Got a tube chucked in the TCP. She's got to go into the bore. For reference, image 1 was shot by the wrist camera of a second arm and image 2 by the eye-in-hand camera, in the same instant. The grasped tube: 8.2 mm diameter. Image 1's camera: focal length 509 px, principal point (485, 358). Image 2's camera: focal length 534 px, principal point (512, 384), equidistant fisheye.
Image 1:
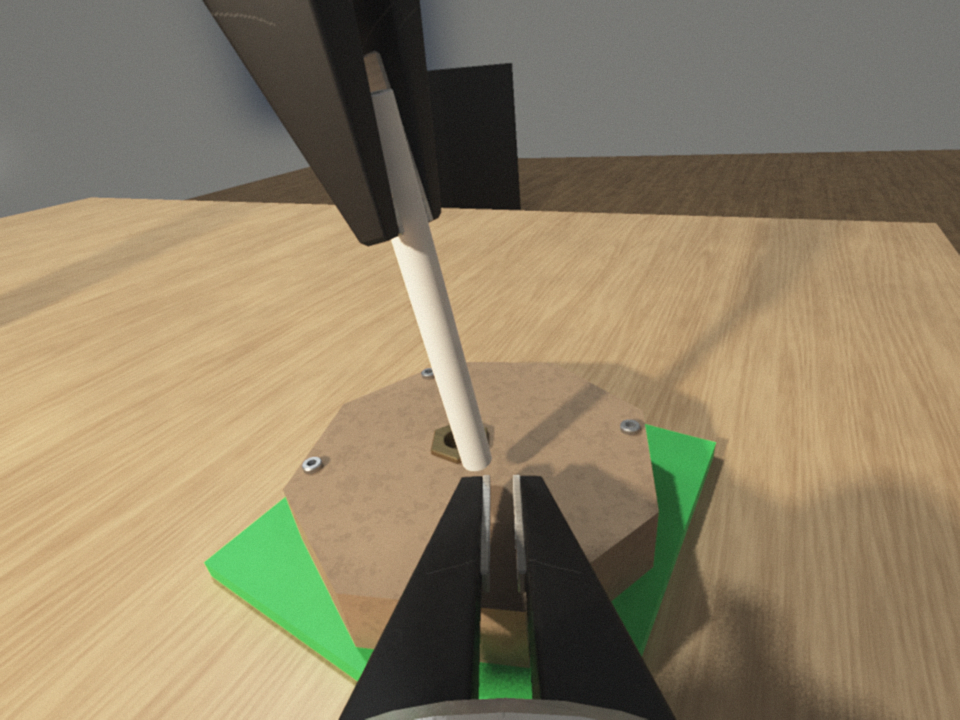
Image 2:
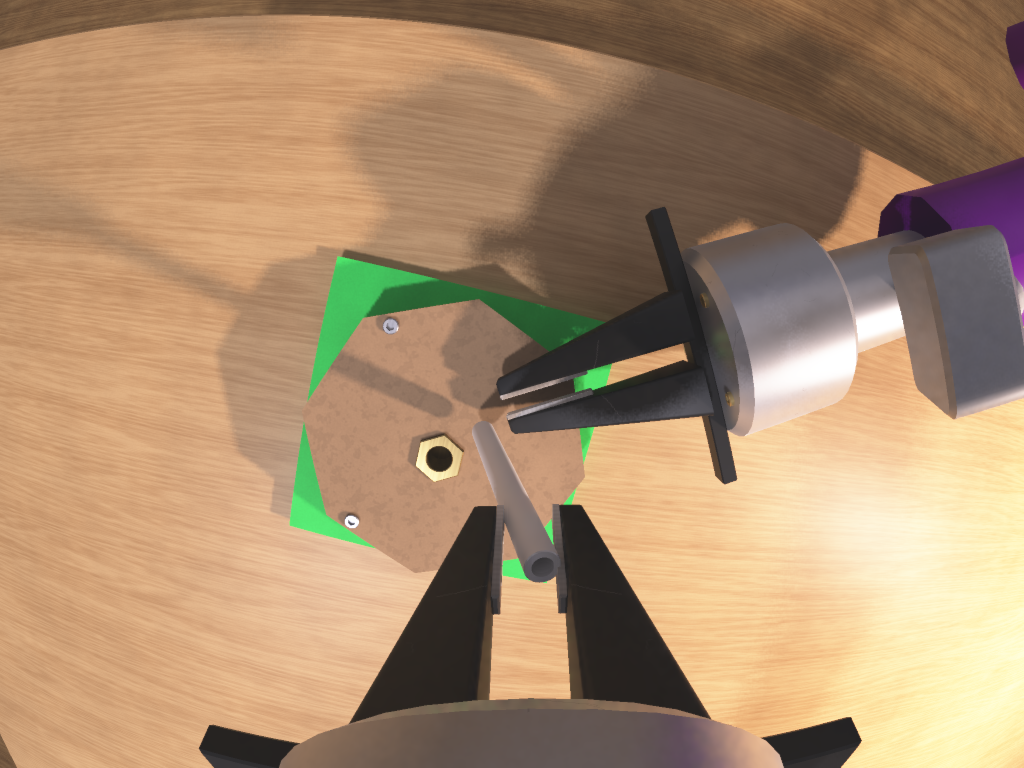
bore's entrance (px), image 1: (459, 437)
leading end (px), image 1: (477, 459)
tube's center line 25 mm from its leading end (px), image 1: (456, 389)
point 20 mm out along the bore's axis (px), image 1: (451, 384)
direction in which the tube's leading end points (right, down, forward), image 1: [0.20, 0.81, 0.55]
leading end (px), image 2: (483, 431)
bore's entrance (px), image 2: (439, 459)
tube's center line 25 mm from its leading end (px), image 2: (493, 455)
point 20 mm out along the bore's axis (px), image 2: (435, 475)
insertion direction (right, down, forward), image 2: [-0.08, -0.16, 0.98]
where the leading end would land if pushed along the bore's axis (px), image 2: (482, 426)
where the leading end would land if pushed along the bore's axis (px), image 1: (479, 480)
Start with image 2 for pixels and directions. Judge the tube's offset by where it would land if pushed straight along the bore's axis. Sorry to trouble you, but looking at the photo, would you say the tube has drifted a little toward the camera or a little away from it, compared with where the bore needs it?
toward
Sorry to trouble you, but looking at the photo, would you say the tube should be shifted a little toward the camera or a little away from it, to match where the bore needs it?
away
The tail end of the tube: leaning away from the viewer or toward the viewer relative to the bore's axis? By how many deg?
4 deg away
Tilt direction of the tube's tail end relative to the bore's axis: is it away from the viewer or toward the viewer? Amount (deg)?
4 deg away
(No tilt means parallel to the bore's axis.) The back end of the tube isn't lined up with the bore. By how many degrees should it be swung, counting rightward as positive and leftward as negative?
-7°
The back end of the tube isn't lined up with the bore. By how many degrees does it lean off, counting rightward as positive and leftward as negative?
+7°
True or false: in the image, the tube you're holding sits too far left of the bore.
False
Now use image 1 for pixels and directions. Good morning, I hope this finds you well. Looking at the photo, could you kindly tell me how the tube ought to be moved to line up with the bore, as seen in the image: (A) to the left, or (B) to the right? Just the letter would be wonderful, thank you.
A
